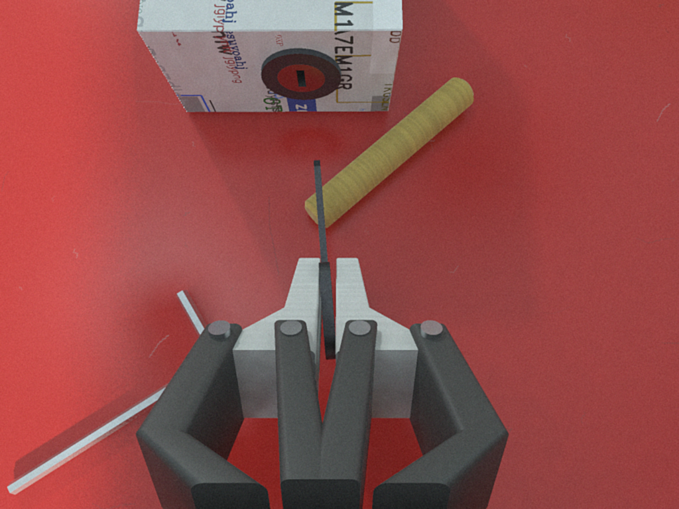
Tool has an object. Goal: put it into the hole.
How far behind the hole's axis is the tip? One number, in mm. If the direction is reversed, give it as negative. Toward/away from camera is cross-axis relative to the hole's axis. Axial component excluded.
2.5

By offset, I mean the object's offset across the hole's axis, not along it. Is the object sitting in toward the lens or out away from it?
out

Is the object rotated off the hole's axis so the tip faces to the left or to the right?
left

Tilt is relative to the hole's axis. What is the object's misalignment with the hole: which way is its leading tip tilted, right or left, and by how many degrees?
Left, 5 degrees

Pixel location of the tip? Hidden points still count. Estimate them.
(316,161)

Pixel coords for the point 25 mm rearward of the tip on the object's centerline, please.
(323,245)

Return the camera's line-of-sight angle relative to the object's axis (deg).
67 deg

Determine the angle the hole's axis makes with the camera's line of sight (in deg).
57 deg

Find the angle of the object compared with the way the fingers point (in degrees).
45 deg

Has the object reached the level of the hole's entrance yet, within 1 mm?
no

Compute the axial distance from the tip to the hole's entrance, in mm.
25.0 mm

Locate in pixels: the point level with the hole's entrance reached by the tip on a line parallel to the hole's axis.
(317,84)
